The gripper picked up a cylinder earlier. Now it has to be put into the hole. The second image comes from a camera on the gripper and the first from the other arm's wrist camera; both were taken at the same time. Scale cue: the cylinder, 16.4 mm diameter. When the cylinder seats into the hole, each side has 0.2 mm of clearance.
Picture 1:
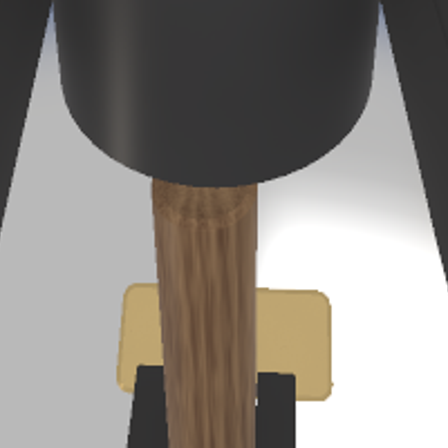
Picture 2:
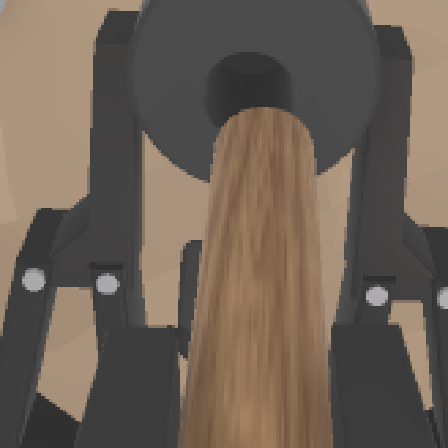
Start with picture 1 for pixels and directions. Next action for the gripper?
Shift the cylinder 2.8 mm right and 1.4 mm away from the camera. Then guide it straight in.
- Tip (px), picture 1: (204, 179)
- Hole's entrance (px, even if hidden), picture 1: (222, 77)
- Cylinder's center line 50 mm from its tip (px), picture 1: (210, 372)
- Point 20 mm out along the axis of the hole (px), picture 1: (222, 173)
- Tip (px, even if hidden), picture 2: (264, 150)
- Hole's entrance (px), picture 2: (249, 96)
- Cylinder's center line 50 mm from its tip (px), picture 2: (259, 318)
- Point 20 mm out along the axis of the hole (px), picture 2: (247, 142)
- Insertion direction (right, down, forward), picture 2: [-0.02, -0.49, 0.87]
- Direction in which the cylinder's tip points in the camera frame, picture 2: [0.00, -0.49, 0.87]
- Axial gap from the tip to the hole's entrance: 19.6 mm
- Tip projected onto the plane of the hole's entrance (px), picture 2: (264, 104)
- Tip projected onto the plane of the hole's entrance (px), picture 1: (202, 85)
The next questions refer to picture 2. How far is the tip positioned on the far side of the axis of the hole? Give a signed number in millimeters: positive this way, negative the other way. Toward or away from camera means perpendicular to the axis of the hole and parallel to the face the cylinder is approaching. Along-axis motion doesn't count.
1.5
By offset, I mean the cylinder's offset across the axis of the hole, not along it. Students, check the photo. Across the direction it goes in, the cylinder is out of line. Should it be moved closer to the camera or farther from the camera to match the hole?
Closer
